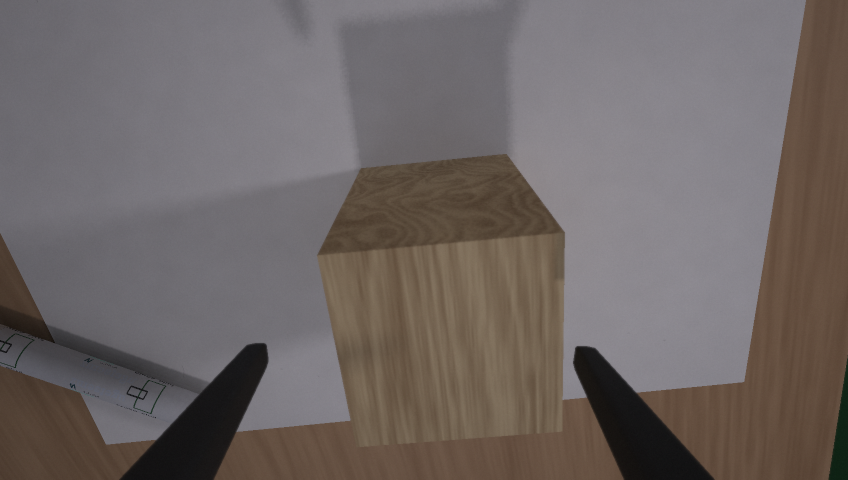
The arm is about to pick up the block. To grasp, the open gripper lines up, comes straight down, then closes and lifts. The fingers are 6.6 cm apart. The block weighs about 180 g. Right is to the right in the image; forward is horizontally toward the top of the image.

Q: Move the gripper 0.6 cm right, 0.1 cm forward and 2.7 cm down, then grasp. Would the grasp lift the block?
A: Yes.
